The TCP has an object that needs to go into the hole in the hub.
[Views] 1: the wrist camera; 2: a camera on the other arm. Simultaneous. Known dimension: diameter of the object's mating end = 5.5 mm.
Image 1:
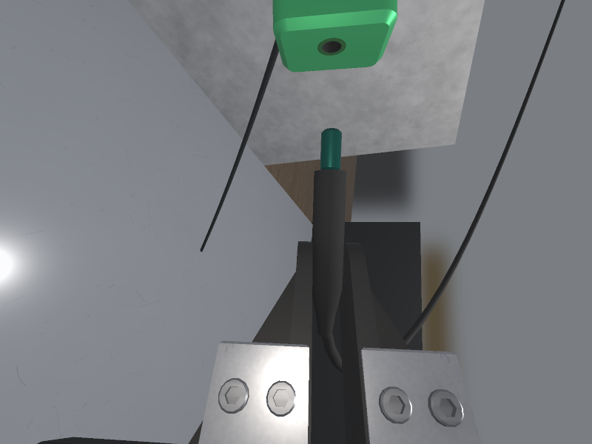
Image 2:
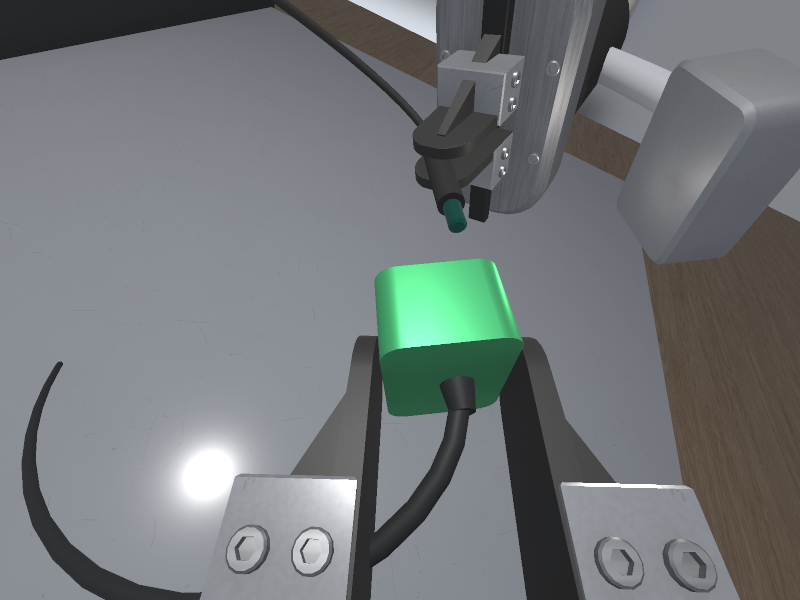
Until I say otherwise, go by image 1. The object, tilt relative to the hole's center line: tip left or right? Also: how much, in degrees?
2 degrees right

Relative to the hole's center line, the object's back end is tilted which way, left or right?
Left

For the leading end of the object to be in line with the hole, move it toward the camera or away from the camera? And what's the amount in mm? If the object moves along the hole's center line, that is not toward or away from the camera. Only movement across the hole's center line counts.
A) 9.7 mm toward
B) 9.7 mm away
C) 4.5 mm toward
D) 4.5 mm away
B

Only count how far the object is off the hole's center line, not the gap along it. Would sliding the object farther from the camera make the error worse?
No
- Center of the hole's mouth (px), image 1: (331, 47)
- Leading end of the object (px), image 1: (331, 130)
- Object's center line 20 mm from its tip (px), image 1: (329, 205)
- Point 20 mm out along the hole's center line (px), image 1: (332, 115)
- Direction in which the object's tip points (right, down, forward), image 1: [0.02, -1.00, -0.06]
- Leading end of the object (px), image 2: (458, 227)
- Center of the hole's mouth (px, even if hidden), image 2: (440, 304)
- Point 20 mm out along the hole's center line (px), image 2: (428, 246)
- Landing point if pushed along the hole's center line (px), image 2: (480, 302)
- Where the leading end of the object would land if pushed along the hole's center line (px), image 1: (330, 24)

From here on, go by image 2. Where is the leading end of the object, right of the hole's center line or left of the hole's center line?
Right
